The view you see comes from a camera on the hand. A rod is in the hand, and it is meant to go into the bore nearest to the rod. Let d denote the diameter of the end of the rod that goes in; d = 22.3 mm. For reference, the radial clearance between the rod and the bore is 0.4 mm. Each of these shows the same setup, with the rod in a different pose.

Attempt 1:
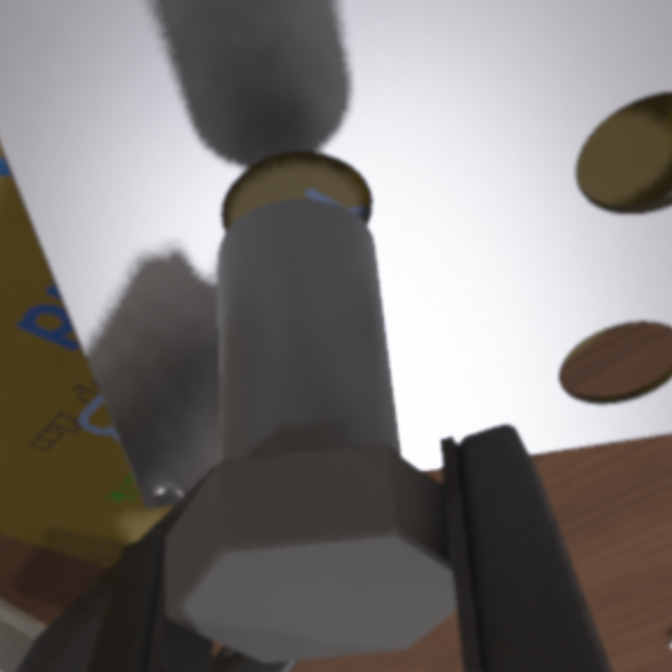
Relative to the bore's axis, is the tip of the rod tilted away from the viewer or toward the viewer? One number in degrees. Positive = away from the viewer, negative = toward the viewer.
-4

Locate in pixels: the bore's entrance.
[297, 212]

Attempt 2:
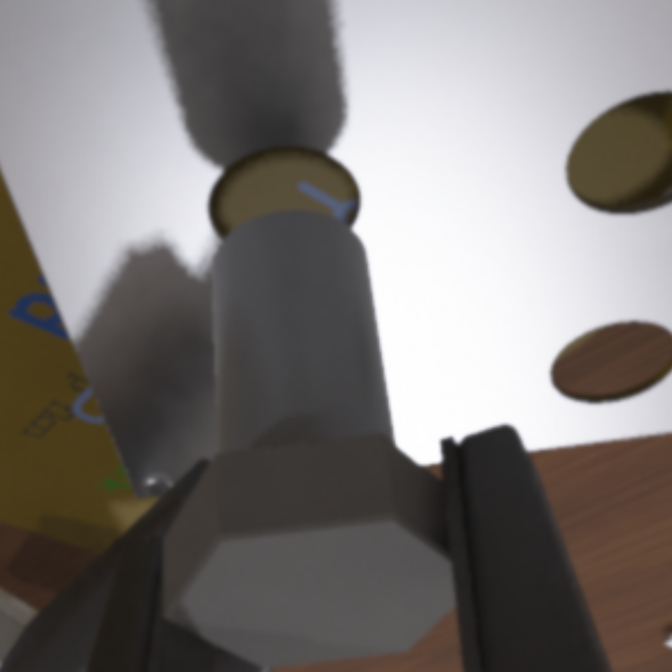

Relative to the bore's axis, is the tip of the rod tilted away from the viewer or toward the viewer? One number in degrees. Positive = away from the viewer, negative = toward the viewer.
0

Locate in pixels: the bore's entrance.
[284, 207]

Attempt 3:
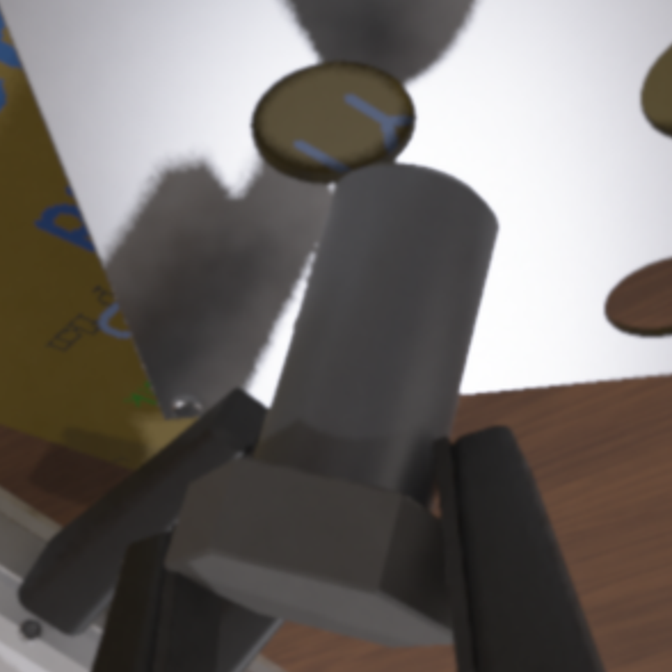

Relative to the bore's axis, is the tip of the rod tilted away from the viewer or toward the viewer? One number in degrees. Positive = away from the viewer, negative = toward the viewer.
-11

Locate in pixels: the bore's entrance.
[333, 126]

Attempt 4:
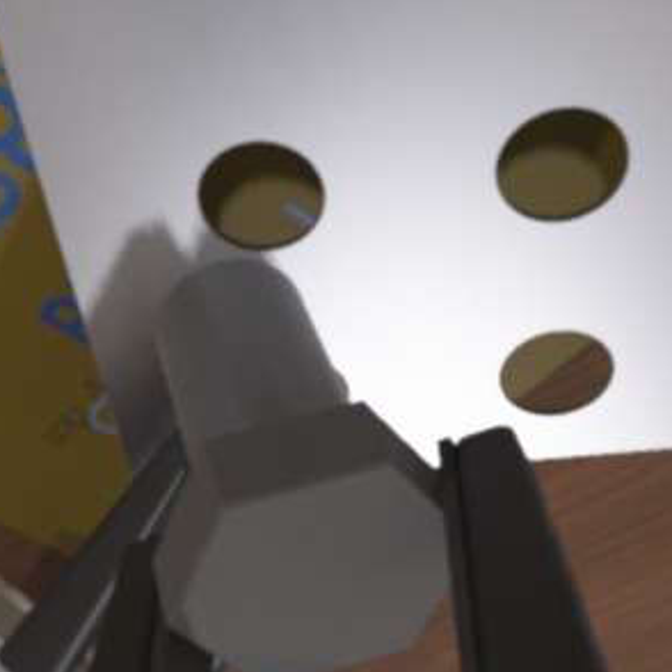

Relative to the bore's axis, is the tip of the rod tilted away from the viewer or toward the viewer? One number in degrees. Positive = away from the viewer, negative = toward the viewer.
5

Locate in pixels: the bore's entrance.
[261, 198]

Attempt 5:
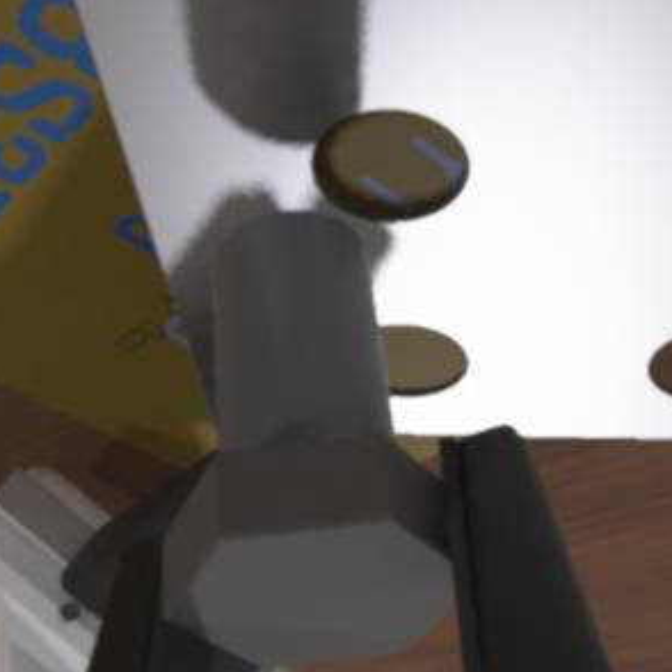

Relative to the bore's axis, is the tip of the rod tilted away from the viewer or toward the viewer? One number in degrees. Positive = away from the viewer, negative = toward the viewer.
5

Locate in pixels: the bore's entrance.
[389, 169]

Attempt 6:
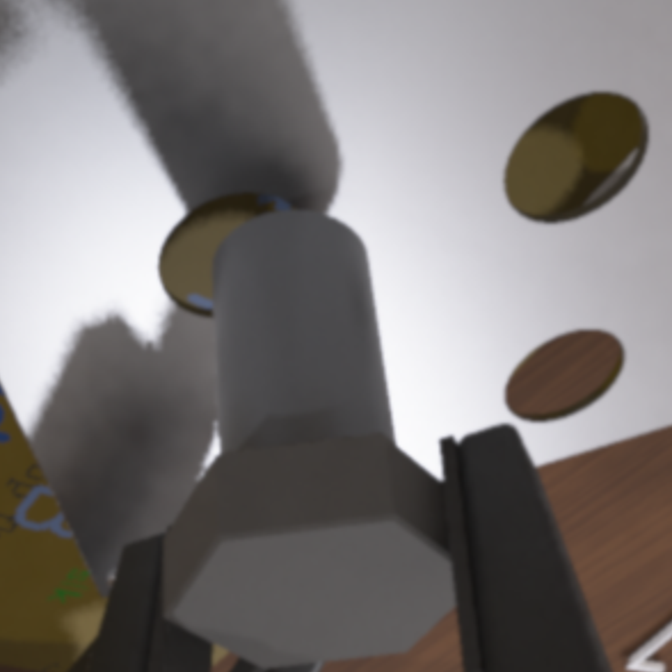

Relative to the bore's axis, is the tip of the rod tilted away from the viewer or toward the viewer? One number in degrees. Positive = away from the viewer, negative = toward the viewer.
-2

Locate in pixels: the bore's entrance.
[235, 258]

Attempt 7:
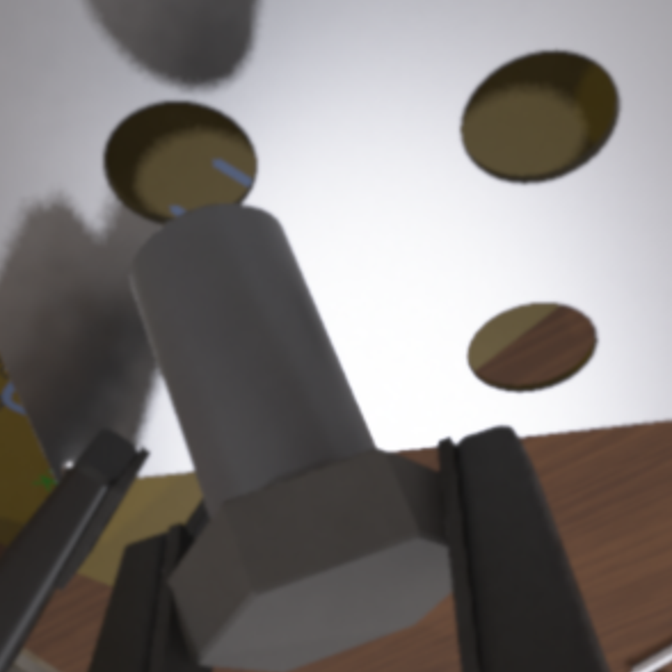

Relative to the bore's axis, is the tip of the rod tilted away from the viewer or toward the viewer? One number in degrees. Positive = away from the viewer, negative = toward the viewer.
-11

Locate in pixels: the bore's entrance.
[180, 166]

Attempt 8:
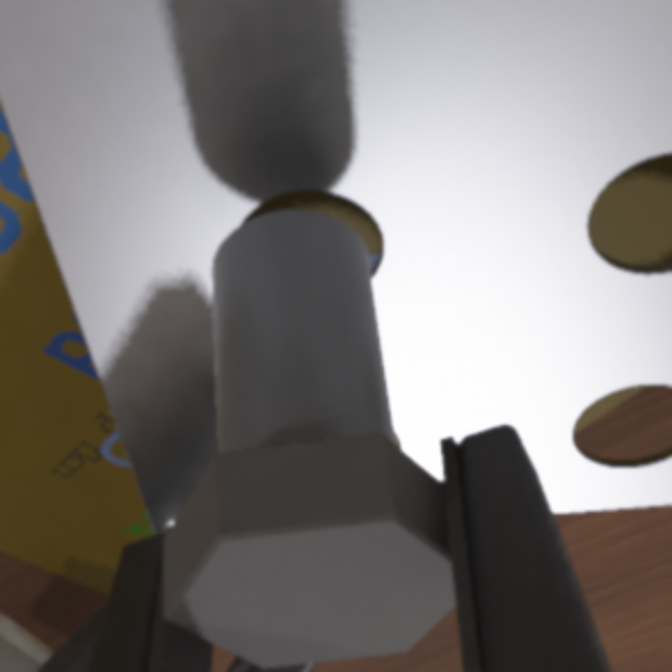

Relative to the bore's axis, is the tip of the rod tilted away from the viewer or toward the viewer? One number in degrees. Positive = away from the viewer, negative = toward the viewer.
-4

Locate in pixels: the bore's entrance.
[309, 250]
